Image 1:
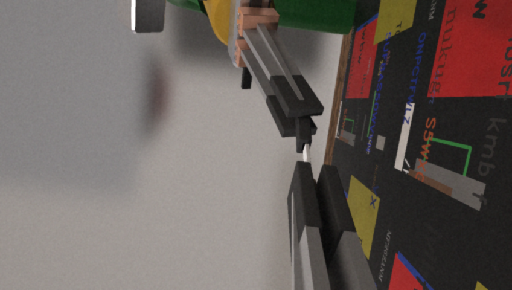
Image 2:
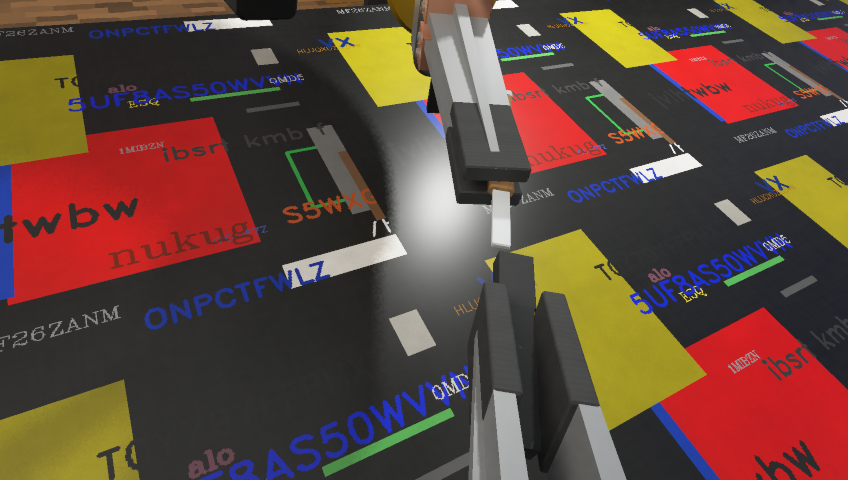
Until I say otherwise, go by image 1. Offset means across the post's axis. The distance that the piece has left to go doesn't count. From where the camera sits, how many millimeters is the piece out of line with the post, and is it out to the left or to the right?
0.9 mm, to the left
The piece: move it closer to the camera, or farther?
Closer
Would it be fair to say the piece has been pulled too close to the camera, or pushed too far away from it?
pushed
